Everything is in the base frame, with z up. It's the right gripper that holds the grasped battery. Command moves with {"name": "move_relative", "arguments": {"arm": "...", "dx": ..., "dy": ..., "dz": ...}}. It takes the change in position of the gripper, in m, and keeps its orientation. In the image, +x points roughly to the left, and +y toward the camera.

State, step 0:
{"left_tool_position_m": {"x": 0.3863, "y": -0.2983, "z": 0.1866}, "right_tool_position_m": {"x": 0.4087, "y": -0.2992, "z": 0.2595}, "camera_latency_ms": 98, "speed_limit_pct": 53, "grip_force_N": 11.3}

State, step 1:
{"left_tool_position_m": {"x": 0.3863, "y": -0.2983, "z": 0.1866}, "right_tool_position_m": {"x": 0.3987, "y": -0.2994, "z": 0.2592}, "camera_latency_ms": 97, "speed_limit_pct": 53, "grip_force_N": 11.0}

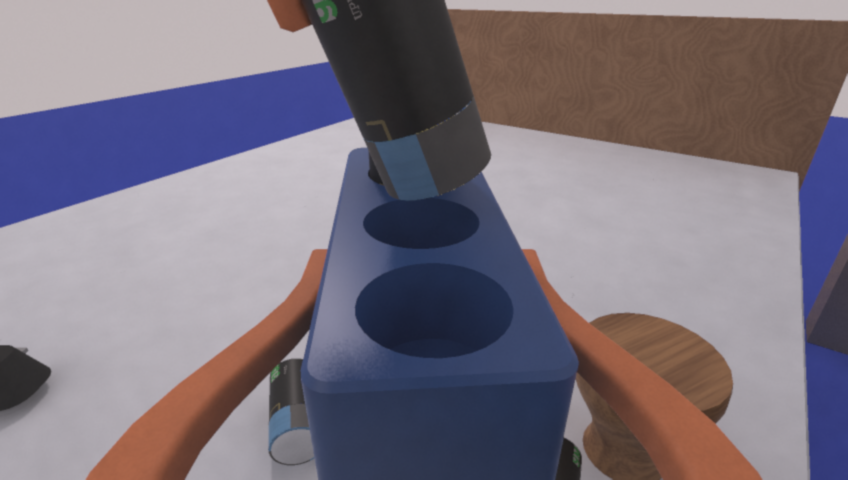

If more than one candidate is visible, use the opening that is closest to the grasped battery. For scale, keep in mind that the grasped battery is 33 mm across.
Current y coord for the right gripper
-0.2994 m
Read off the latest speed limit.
53%
